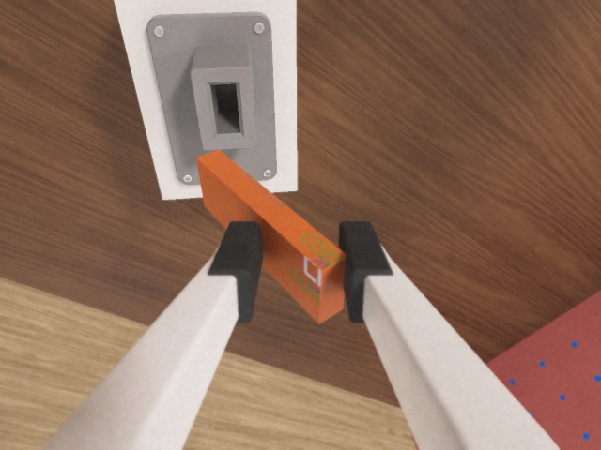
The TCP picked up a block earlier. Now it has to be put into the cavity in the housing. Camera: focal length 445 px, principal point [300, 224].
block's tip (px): [211, 178]
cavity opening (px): [225, 111]
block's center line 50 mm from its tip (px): [296, 257]
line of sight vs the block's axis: 40.2 degrees
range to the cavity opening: 19.6 cm
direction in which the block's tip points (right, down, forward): [-0.61, -0.51, 0.61]
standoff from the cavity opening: 44 mm
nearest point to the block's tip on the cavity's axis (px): [224, 166]
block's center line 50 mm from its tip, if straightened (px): [203, 282]
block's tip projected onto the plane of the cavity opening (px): [215, 121]
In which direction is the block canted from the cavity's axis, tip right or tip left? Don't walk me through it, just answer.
left
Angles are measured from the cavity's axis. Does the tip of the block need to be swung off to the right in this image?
Yes.
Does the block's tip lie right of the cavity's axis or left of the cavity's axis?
left
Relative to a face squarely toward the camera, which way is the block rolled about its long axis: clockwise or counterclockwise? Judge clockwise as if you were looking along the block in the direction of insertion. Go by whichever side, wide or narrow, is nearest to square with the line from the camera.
clockwise
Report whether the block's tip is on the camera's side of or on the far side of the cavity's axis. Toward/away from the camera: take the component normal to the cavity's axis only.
far side
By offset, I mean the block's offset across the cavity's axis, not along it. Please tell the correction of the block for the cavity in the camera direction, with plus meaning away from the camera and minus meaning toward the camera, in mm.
-5 mm
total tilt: 30.7 degrees
